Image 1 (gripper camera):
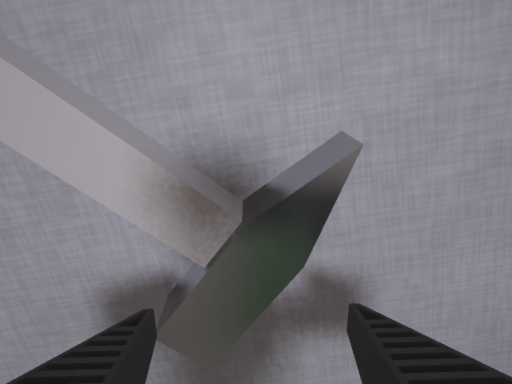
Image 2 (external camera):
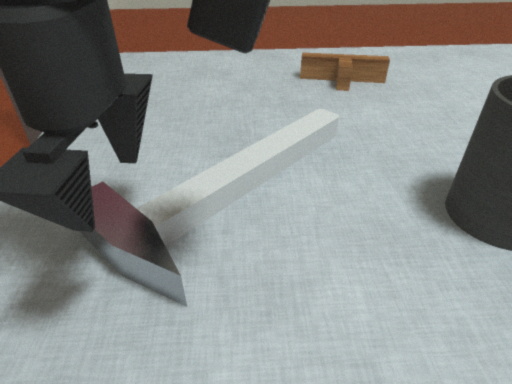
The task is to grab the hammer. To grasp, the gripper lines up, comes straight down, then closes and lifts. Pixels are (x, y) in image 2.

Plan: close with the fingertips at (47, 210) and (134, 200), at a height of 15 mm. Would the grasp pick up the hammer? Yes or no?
No
